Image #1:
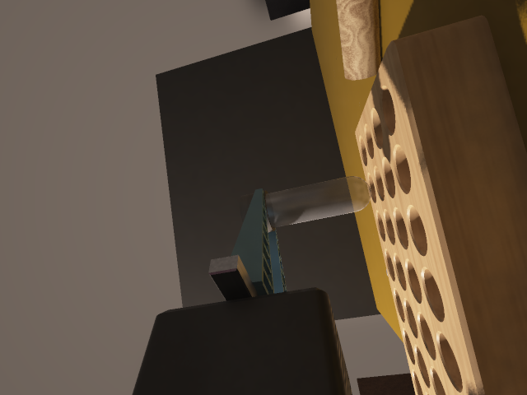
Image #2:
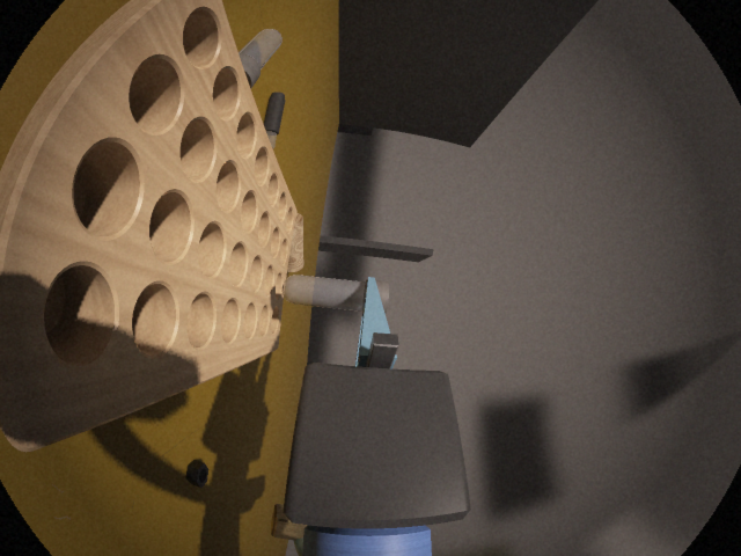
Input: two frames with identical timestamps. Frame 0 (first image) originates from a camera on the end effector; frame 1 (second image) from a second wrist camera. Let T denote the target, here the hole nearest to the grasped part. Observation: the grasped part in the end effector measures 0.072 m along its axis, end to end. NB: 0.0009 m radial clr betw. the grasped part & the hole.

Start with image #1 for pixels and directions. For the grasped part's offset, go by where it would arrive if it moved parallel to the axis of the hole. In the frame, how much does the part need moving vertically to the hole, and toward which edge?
5 mm, toward the top edge
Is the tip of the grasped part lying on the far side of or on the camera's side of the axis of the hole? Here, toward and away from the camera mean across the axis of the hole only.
camera's side
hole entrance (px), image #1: (388, 177)
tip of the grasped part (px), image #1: (370, 190)
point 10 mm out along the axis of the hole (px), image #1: (369, 181)
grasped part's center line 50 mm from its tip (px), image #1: (281, 208)
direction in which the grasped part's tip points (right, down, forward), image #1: [0.96, -0.21, -0.17]
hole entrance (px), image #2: (269, 280)
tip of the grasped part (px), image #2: (282, 287)
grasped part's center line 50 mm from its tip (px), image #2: (354, 295)
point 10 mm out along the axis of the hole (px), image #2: (282, 282)
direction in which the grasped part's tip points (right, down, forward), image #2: [-0.99, -0.11, -0.07]
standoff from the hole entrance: 12 mm
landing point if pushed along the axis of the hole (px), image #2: (266, 286)
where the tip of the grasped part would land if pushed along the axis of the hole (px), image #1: (392, 185)
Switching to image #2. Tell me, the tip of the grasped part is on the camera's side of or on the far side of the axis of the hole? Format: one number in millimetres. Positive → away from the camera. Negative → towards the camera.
-6
